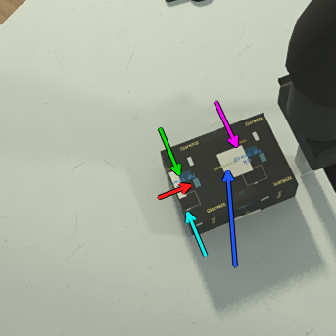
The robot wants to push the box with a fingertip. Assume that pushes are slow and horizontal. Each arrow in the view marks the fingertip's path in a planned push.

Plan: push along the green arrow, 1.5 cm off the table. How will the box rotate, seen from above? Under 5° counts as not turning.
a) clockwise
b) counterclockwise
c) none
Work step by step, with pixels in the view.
The push goes from (160, 129) to (178, 173).
In the view, it goes mostly down.
The center of mass is at (228, 174).
The push's line passes left of the center of mass.
Pushing down, left of the center of mass, turns it counterclockwise.
Answer: b
